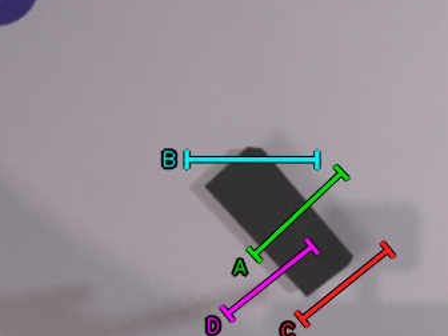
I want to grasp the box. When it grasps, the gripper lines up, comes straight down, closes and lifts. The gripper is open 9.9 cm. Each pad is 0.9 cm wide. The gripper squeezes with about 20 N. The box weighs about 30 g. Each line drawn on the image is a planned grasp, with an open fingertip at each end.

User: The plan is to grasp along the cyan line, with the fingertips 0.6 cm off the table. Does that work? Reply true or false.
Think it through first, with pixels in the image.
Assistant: Open fingertips: (186, 159) and (317, 159)
Way in: clear.
The fingers overlap it by 2.0 cm from their tips.
They meet a corner or a slope.
That's too steep for friction to hold.
Answer: false
